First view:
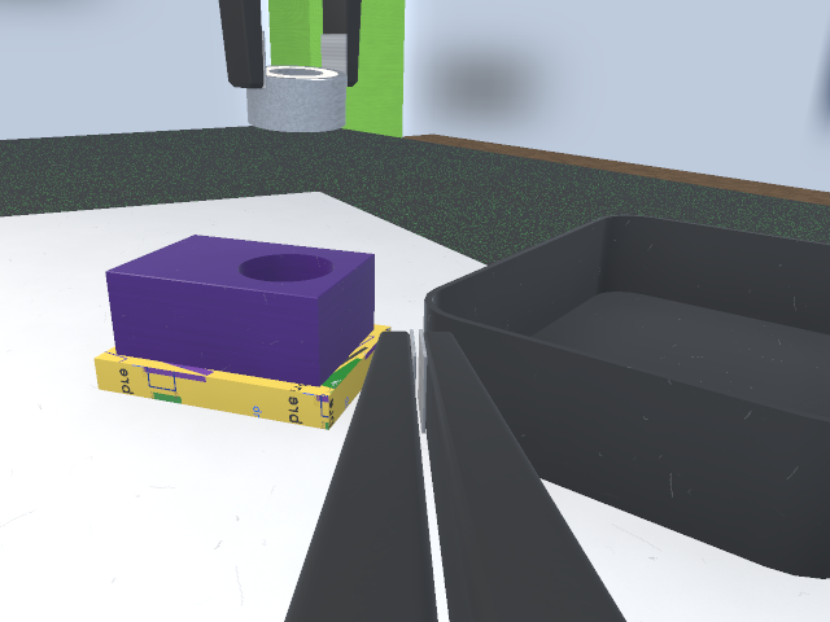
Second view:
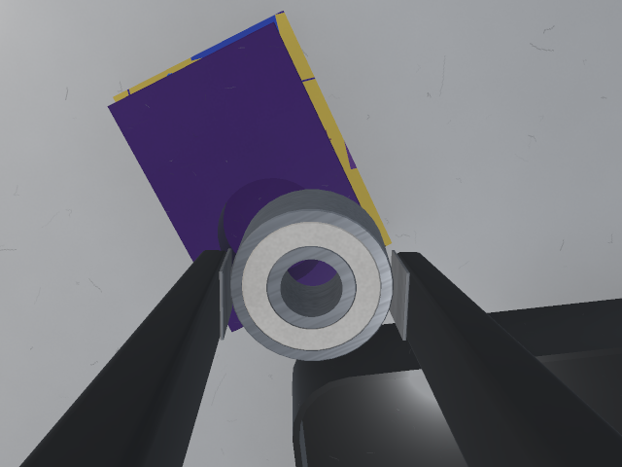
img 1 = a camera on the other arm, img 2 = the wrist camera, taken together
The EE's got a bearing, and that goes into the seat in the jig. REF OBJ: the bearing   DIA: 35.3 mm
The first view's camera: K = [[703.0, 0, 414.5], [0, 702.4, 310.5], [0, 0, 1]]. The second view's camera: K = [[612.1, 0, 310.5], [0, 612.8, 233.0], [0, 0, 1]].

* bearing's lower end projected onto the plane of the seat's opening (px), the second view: (307, 217)
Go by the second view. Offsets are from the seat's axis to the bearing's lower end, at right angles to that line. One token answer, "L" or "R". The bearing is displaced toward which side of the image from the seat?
R
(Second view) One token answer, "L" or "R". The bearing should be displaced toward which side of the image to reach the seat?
L
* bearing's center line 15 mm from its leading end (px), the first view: (296, 79)
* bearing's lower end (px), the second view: (312, 260)
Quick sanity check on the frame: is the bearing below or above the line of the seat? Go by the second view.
Above
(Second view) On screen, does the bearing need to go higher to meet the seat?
No
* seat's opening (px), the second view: (272, 233)
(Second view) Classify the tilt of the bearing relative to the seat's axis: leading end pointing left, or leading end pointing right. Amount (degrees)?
right, 3°
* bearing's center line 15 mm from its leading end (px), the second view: (311, 284)
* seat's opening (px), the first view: (286, 267)
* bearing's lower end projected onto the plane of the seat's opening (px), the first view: (301, 258)
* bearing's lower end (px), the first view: (297, 122)
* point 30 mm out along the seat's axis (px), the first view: (283, 187)
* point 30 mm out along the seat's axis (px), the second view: (269, 256)
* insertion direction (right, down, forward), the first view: [-0.03, 0.94, 0.35]
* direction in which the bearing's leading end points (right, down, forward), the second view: [0.02, -0.30, 0.95]
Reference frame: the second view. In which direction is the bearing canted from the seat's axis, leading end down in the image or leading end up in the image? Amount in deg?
up, 5°
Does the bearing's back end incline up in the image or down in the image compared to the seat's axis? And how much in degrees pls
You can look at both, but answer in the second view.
down, 5°
